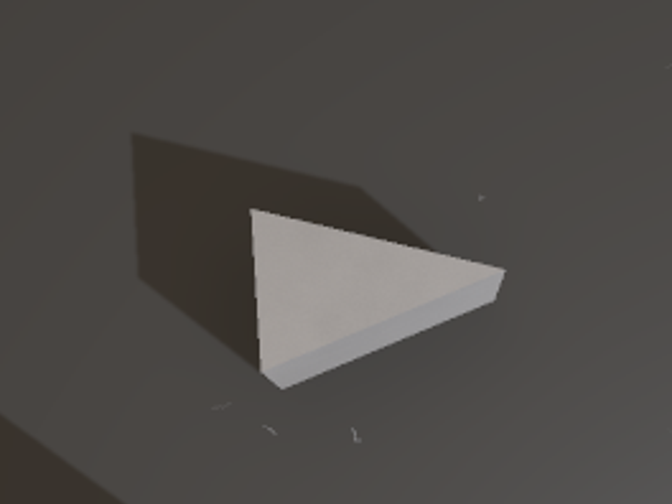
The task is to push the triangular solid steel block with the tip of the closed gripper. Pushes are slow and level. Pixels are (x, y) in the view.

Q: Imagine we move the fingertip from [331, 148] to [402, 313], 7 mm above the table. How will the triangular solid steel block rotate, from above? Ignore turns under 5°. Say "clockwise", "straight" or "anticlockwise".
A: clockwise
